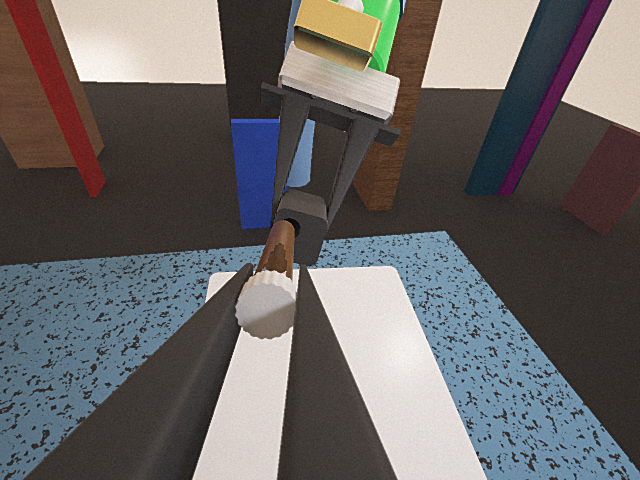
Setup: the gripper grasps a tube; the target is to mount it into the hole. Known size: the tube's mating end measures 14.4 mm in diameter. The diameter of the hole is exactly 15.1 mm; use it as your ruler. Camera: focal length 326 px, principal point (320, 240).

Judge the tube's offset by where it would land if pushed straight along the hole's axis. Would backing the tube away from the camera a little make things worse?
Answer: No
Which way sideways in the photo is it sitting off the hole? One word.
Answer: left
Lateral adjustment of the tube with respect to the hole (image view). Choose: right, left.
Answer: Right
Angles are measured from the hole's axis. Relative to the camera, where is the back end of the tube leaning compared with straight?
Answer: Toward the camera
